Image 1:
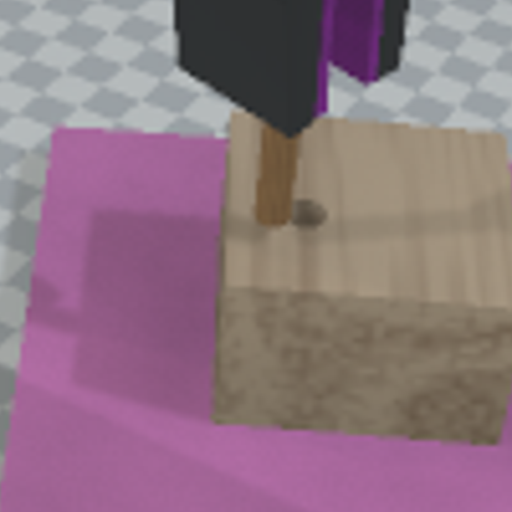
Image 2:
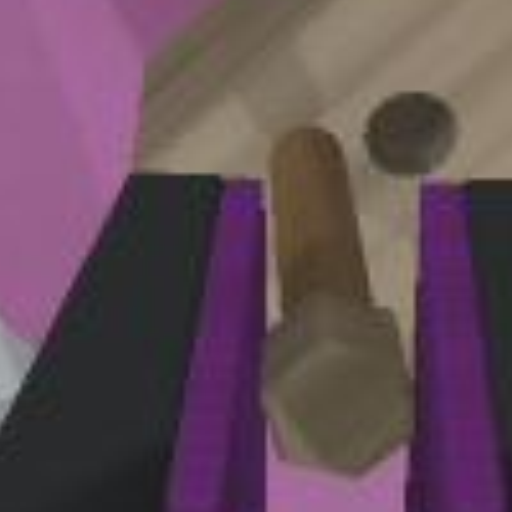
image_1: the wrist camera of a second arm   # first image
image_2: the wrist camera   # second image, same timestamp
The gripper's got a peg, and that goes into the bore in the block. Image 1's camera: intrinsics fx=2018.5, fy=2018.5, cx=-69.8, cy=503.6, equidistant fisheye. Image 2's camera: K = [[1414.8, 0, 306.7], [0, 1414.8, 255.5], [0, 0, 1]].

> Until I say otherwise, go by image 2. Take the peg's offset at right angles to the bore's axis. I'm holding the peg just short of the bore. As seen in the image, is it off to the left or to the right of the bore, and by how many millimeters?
To the left, 8 mm

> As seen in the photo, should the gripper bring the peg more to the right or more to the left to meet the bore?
It should bring it more to the right.
